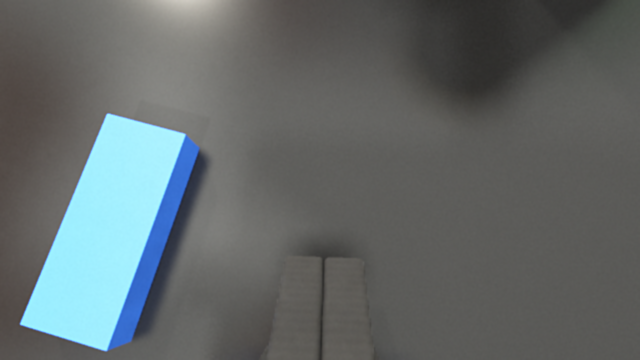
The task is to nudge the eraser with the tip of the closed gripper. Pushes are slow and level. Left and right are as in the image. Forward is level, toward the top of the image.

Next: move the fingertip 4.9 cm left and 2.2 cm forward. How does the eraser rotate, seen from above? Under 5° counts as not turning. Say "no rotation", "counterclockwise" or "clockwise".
counterclockwise

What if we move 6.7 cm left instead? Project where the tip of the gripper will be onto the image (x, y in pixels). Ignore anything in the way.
[64, 282]

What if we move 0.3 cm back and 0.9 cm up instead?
[323, 298]
